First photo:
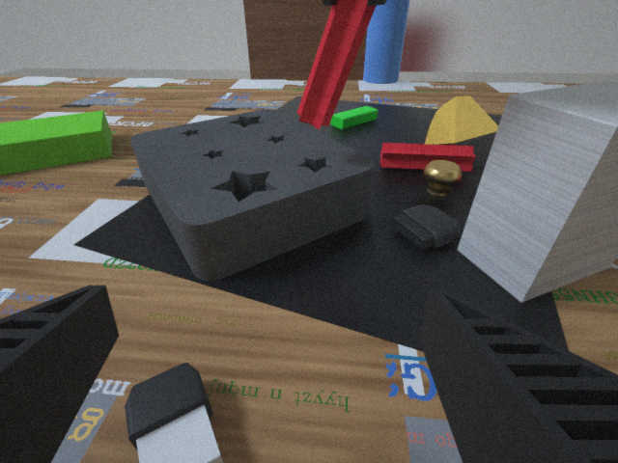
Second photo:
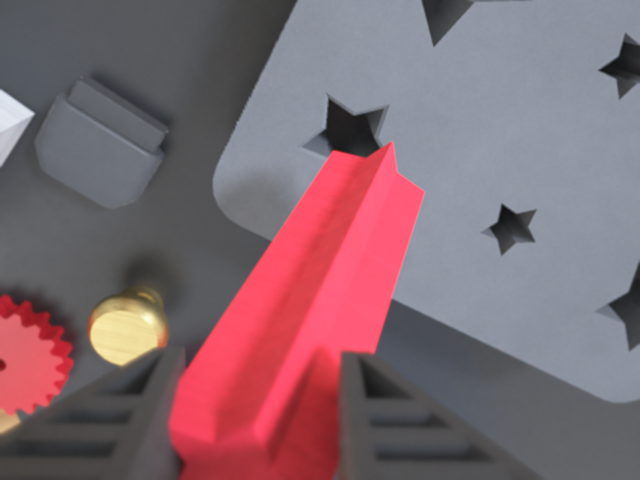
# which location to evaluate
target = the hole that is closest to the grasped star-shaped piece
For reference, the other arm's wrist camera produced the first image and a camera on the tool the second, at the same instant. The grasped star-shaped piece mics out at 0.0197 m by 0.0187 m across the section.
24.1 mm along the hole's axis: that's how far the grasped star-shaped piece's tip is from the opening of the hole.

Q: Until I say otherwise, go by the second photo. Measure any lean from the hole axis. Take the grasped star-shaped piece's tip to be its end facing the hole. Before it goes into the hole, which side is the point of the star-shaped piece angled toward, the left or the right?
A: It's angled toward the right.
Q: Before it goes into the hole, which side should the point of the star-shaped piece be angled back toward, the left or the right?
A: It should be angled back toward the left.
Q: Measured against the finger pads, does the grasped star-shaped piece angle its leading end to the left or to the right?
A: Right
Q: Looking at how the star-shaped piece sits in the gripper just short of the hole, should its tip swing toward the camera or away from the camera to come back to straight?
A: Its tip should swing 3° away from the camera.
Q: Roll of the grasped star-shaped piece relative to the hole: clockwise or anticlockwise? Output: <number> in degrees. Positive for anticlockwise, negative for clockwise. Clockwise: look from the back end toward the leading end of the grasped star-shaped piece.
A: 27
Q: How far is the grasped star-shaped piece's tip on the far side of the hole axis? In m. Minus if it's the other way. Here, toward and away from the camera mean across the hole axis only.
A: 0.003
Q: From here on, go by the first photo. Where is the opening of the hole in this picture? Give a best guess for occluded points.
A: (315,163)
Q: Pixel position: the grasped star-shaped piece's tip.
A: (311,121)
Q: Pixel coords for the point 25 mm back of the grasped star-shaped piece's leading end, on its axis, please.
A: (327,76)
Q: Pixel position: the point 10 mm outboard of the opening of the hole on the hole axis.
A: (315,147)
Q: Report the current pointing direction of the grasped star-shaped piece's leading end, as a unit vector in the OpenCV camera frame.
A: [-0.32, 0.75, 0.57]
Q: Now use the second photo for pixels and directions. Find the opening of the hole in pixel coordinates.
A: (348,141)
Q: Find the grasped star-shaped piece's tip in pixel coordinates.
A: (373,183)
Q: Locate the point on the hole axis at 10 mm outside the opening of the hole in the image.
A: (351,154)
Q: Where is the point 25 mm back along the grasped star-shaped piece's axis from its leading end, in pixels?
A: (340,251)
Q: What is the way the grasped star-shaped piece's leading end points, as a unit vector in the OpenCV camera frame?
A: [0.29, -0.53, 0.80]
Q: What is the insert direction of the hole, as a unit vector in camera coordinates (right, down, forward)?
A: [-0.02, -0.43, 0.90]
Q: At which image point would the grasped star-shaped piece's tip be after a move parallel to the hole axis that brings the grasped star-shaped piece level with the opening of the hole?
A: (363,148)
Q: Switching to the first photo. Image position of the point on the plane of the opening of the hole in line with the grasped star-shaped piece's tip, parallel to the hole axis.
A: (311,161)
